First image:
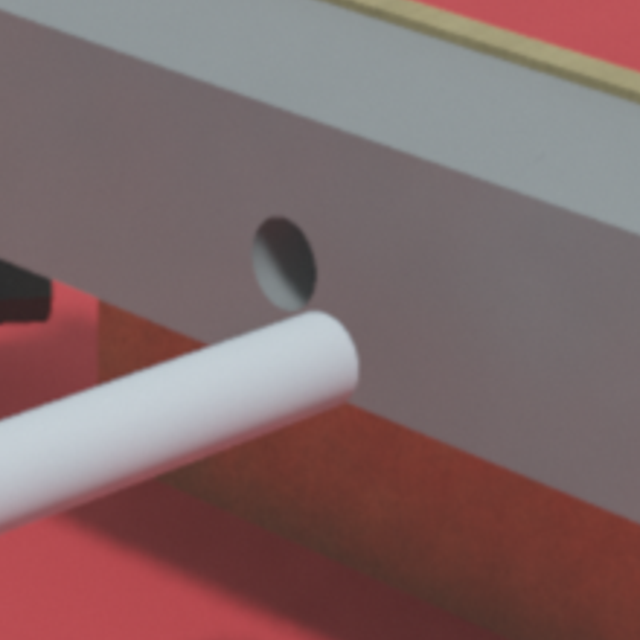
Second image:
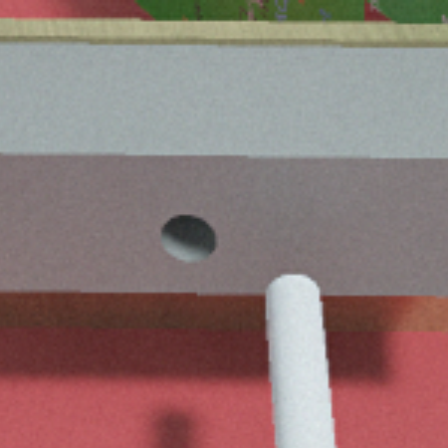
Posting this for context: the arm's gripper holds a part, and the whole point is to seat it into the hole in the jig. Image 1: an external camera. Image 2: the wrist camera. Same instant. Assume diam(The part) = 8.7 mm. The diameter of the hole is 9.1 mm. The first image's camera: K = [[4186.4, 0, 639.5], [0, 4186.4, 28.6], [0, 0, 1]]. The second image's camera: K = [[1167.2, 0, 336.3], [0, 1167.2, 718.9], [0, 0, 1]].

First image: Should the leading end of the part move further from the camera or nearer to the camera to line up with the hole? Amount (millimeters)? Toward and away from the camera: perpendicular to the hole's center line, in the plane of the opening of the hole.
14.5 mm further
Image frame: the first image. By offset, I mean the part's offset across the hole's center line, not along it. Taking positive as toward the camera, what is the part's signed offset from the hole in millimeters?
+14.5 mm
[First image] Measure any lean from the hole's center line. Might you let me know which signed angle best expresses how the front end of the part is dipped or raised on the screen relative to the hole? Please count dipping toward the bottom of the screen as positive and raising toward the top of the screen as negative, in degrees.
-2°
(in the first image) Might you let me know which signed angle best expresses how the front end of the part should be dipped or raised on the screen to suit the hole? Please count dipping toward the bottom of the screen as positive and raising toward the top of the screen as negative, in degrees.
+2°
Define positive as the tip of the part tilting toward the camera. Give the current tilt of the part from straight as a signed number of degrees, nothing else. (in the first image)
-5
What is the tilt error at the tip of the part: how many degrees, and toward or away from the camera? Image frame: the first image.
5° away from the camera
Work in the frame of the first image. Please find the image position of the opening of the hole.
(284, 263)
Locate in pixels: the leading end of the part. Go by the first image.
(321, 359)
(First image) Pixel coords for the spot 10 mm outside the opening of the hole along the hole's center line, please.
(203, 286)
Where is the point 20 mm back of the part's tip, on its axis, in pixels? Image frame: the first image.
(164, 417)
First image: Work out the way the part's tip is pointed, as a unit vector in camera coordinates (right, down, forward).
[0.62, -0.19, 0.76]
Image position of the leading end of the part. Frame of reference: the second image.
(292, 296)
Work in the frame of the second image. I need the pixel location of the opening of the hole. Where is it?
(188, 238)
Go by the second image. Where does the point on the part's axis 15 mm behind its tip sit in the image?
(298, 365)
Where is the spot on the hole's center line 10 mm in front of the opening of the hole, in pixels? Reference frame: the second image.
(184, 281)
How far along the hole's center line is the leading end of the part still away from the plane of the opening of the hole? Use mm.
10.7 mm
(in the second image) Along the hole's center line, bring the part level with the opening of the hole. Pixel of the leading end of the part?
(294, 250)
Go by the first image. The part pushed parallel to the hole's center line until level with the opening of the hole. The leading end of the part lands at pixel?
(408, 333)
